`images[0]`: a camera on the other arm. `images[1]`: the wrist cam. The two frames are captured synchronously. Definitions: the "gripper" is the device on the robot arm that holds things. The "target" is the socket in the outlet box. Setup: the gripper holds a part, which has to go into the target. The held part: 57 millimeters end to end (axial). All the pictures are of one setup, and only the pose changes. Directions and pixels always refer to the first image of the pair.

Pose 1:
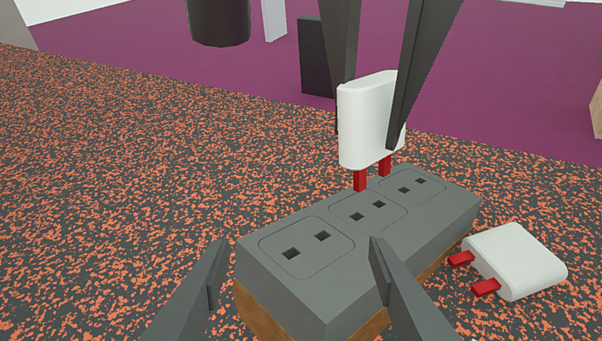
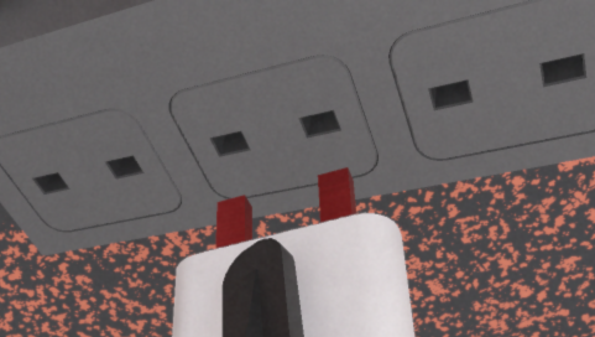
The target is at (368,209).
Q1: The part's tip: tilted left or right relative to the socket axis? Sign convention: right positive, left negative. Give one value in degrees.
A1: 10

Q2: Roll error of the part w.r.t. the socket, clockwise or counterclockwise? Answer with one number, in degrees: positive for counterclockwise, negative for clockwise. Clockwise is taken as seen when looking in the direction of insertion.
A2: 0
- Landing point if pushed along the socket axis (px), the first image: (365,215)
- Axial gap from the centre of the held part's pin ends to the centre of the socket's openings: 23 mm

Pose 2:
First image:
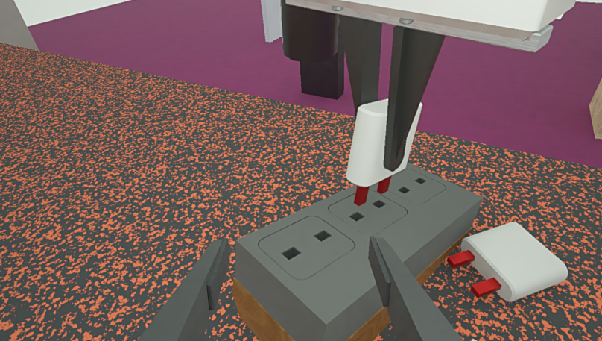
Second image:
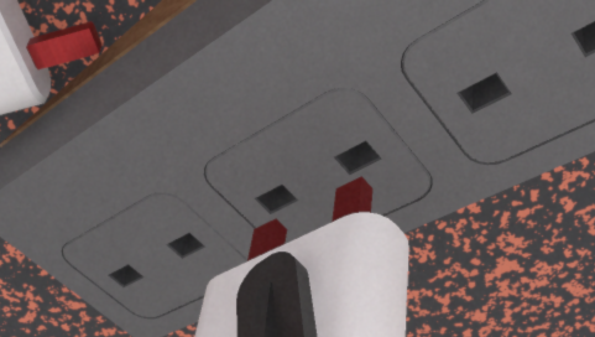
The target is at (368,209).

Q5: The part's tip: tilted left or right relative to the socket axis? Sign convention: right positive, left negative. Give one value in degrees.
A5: 0

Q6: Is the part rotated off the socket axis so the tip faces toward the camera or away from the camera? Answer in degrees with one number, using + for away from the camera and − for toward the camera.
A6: 0

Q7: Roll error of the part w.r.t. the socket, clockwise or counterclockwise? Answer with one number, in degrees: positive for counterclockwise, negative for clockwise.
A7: 0
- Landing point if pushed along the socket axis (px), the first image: (368,209)
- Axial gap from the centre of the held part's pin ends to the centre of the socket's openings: 9 mm

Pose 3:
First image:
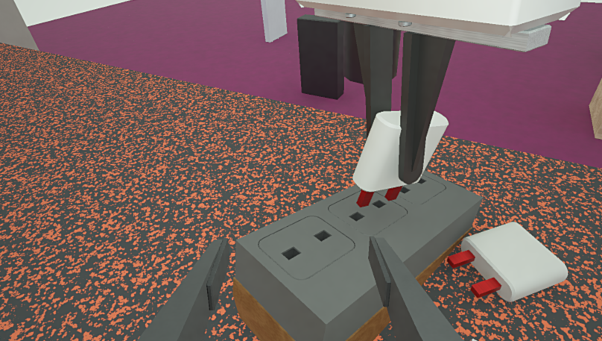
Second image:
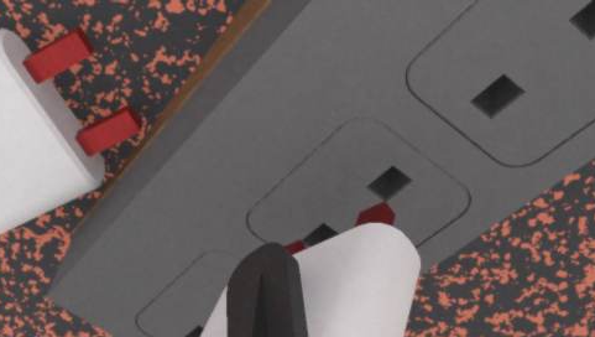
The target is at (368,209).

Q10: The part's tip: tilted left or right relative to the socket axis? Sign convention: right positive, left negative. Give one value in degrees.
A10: -9

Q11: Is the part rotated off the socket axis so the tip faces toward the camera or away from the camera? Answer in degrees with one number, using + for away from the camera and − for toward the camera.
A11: 5

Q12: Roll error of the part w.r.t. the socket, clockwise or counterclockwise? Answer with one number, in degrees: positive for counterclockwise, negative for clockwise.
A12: -14
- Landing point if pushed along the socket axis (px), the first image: (374,210)
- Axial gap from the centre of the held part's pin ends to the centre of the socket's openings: 6 mm

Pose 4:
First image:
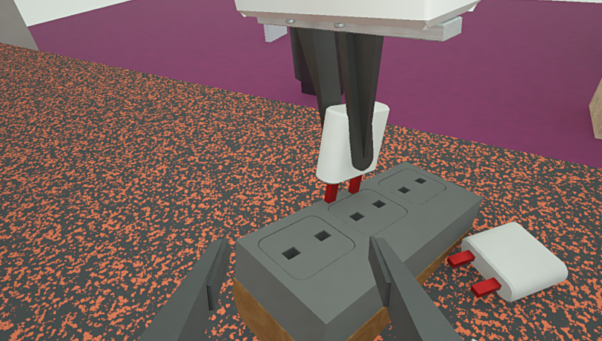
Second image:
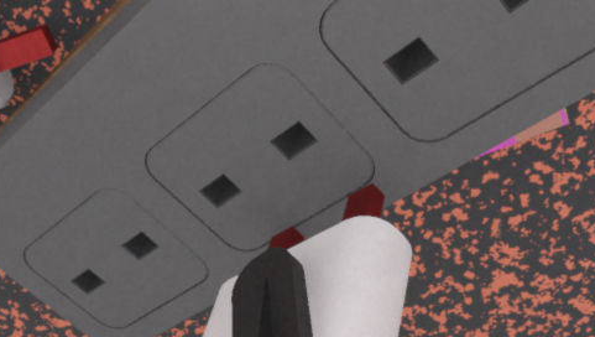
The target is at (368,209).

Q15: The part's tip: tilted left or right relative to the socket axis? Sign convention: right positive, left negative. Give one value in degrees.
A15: -1

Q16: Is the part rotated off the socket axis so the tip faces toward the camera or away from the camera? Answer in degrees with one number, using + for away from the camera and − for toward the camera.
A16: -3

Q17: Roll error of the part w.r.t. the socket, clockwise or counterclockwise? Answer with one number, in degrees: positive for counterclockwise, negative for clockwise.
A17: -1
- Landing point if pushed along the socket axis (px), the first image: (341,199)
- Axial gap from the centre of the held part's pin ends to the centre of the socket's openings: 2 mm

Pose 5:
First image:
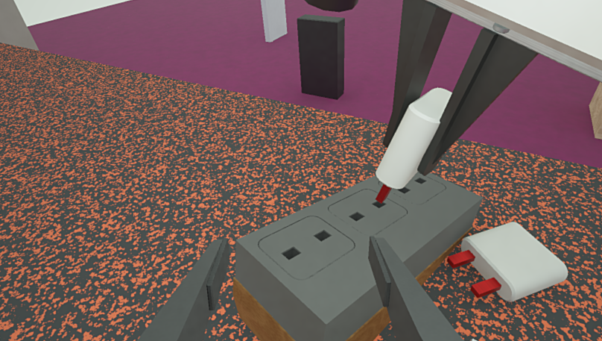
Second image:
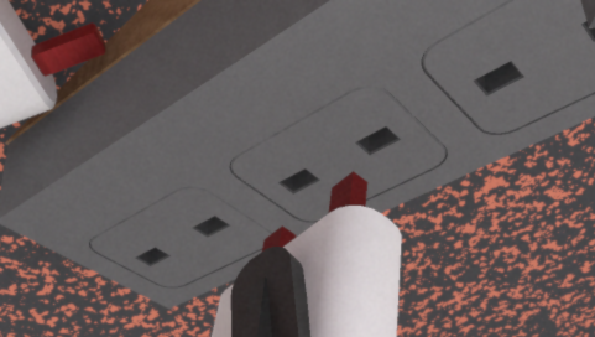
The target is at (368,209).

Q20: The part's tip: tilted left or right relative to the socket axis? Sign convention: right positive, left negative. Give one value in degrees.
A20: -12

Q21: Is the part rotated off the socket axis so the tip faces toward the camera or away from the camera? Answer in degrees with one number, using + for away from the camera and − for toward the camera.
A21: 7

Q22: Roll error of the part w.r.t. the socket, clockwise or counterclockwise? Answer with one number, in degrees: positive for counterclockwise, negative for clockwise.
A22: 12
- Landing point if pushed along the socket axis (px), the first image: (381,217)
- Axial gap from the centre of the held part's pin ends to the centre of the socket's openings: 19 mm
